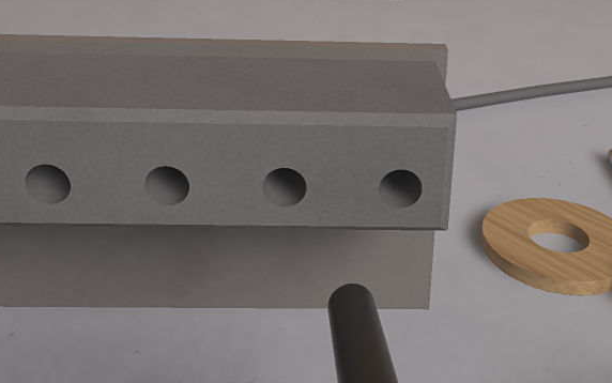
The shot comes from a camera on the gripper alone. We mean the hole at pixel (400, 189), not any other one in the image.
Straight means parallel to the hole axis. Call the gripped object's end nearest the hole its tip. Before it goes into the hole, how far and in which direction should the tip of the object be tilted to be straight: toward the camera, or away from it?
13° toward the camera

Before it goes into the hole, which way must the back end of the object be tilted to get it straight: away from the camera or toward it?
The back end must be tilted 13° away from the camera.

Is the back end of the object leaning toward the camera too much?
Yes

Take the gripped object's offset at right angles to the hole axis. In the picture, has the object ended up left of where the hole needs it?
Yes

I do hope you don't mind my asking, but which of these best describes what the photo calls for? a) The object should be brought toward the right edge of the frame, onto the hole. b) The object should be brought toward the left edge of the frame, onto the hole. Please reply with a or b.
a

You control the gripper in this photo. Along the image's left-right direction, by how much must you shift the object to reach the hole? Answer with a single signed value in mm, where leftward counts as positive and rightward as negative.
-8.7 mm

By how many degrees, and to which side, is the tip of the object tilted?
6° to the left
